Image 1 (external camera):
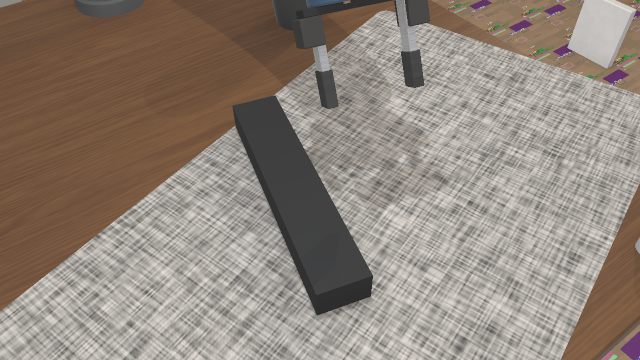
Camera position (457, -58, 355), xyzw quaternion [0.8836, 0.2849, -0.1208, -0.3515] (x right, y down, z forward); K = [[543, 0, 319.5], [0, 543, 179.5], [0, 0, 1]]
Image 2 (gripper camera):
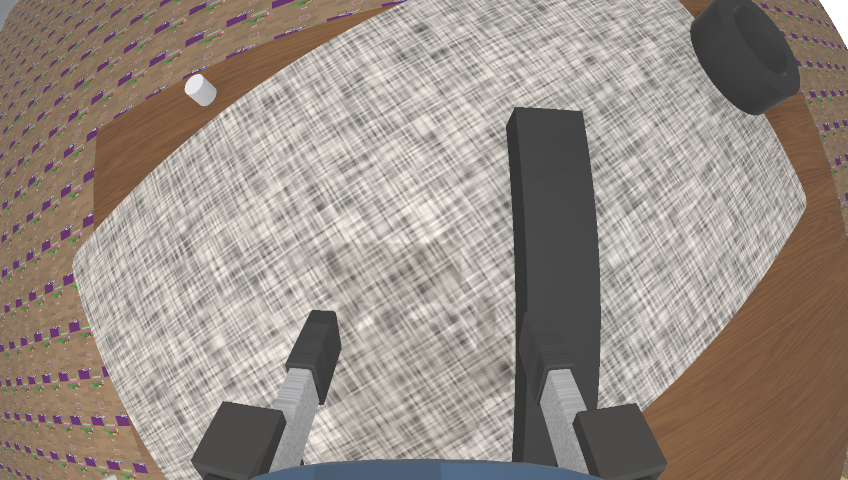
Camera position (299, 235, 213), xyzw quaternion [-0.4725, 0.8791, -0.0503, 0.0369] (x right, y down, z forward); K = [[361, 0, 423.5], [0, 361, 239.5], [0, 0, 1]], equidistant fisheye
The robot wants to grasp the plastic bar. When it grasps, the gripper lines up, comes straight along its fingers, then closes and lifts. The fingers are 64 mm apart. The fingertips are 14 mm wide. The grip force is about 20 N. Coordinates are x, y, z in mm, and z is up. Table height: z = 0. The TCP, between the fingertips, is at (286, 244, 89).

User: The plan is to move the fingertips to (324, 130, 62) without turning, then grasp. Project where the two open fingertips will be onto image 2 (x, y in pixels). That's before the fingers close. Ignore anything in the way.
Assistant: (519, 114) and (634, 125)

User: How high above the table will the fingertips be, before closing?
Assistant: 62 mm

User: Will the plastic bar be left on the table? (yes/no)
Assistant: yes

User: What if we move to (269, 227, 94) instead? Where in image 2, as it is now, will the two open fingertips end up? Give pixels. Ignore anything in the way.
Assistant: (404, 347) and (587, 341)

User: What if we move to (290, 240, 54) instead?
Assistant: (361, 307) and (504, 307)

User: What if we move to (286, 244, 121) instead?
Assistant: (309, 344) and (550, 345)
